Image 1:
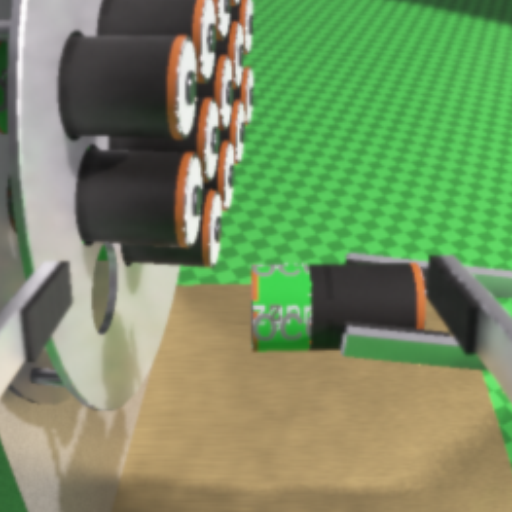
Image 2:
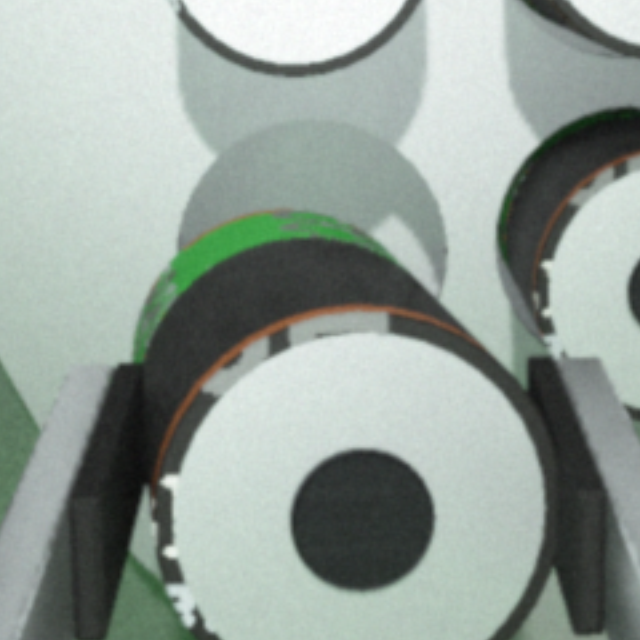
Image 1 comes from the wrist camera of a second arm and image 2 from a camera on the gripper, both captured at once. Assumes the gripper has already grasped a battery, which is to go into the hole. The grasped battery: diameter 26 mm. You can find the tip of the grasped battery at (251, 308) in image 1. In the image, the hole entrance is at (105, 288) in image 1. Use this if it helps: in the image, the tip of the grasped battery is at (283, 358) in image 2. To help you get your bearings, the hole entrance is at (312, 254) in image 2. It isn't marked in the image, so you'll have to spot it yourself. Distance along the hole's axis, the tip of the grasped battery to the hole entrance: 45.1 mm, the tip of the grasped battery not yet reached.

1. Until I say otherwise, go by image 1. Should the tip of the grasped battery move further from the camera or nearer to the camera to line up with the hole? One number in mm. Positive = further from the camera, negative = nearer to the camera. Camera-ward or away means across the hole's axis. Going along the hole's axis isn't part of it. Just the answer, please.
+0.4

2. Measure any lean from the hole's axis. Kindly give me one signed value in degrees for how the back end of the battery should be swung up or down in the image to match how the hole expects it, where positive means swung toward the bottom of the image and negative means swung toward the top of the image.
+5°

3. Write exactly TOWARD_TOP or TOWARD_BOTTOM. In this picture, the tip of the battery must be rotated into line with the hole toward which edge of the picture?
TOWARD_TOP

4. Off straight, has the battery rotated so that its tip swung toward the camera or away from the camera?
Toward the camera

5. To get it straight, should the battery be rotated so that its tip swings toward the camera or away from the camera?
Away from the camera

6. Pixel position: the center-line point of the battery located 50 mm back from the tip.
(416, 305)

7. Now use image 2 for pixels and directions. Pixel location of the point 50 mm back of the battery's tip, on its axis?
(361, 516)

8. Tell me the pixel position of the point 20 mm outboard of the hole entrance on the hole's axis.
(310, 286)

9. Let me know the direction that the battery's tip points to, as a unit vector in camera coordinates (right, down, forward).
[-0.11, -0.19, 0.98]

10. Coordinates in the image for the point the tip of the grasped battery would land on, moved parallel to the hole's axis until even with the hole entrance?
(292, 272)

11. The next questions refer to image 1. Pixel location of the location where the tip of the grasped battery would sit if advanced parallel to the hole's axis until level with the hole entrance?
(104, 297)

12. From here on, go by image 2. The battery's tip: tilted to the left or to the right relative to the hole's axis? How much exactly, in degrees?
Left, 7 degrees

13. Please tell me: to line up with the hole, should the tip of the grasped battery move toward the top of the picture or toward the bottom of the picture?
Up

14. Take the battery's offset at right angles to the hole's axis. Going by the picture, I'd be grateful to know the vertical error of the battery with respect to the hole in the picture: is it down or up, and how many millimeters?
Down, 1.9 mm
